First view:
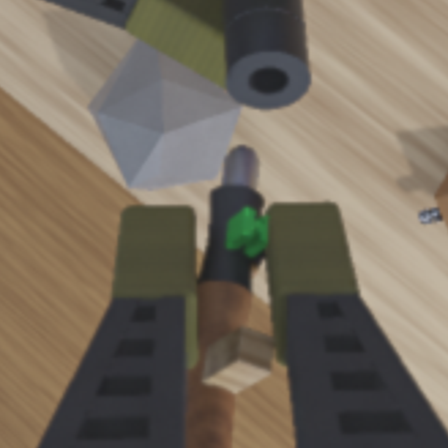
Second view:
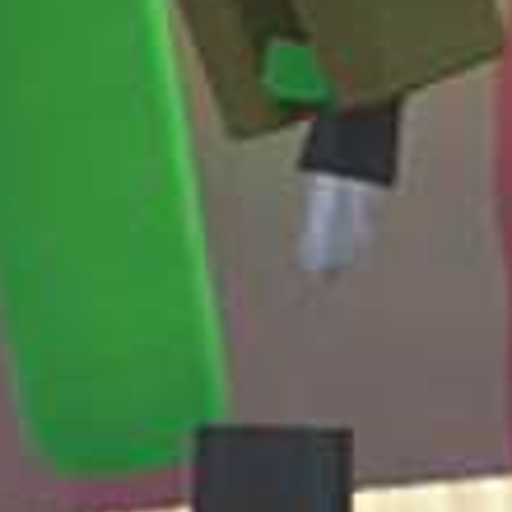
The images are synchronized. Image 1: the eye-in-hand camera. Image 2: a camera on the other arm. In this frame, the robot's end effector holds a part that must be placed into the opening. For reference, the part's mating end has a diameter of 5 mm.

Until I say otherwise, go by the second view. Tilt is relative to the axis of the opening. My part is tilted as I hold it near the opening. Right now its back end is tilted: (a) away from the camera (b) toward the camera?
b
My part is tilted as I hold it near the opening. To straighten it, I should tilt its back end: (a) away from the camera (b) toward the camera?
a
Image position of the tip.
(326, 278)
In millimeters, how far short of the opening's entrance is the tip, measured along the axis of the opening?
11.1 mm
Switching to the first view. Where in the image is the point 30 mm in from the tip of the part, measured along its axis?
(214, 358)
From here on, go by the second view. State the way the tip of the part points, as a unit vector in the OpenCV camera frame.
[-0.19, 0.98, 0.06]
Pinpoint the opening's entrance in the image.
(273, 425)
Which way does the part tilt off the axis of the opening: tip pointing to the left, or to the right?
Left
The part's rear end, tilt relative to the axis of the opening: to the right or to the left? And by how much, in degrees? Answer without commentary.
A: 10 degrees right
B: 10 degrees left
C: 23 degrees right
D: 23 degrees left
A
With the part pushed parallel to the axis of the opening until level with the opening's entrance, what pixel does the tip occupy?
(322, 427)
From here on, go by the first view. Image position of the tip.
(243, 151)
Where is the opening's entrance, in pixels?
(268, 81)
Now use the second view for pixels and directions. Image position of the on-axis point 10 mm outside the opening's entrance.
(277, 293)
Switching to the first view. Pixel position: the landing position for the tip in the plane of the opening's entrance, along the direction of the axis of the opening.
(241, 92)
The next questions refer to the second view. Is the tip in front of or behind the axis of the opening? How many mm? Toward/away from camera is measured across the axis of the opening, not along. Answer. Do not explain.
In front, 2.6 mm
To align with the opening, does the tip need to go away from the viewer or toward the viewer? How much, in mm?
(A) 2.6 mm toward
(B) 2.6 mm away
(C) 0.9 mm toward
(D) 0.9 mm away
B
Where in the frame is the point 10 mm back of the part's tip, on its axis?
(352, 146)
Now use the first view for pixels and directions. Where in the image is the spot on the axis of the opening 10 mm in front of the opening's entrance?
(272, 135)
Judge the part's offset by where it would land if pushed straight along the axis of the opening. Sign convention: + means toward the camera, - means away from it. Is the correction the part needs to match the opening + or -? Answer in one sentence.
The correction is +.
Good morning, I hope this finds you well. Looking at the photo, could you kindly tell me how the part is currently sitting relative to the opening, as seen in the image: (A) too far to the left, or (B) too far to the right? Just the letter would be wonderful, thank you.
A
